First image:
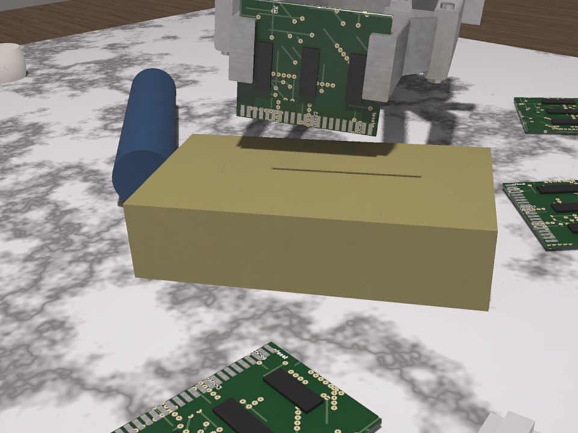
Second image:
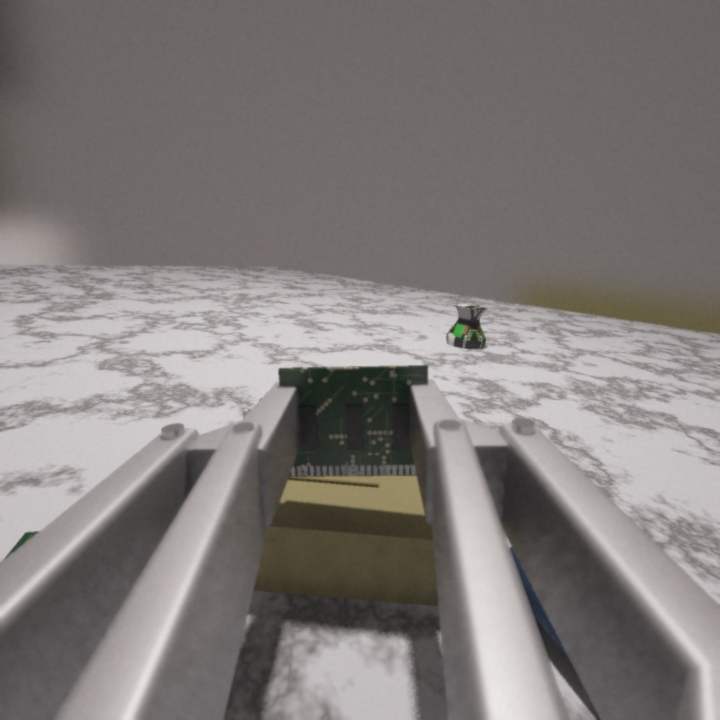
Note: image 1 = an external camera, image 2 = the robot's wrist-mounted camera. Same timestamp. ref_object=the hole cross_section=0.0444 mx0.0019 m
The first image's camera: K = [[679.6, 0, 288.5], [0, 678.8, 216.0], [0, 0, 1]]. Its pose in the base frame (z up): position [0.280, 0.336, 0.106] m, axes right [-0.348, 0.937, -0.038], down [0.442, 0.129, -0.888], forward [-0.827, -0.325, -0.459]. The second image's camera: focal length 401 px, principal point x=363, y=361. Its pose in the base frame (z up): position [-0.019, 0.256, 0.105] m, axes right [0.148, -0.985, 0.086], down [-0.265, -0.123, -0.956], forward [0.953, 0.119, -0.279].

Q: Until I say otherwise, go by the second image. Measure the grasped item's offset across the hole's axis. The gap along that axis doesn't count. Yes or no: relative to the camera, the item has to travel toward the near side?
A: No
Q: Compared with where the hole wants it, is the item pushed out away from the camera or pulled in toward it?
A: Pulled in
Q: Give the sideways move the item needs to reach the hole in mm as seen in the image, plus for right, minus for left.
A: -13.5 mm
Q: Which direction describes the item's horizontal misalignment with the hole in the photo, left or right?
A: Right
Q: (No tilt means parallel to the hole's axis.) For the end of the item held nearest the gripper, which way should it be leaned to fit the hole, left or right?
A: right
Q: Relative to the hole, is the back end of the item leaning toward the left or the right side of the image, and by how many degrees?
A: Toward the left side, 6 degrees
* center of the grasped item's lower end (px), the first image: x=305, y=125
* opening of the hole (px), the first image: x=344, y=171
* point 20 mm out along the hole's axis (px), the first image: x=344, y=107
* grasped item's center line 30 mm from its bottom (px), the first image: x=313, y=27
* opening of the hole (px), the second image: x=315, y=480
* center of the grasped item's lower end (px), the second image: x=356, y=475
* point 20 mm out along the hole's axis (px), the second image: x=318, y=428
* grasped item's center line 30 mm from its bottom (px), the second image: x=353, y=386
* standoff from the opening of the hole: 10.0 mm
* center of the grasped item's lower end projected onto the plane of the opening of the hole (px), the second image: x=354, y=502
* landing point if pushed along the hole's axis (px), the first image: x=306, y=155
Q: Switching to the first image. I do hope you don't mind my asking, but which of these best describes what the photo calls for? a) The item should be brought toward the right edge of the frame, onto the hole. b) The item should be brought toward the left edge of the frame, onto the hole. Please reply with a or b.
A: a
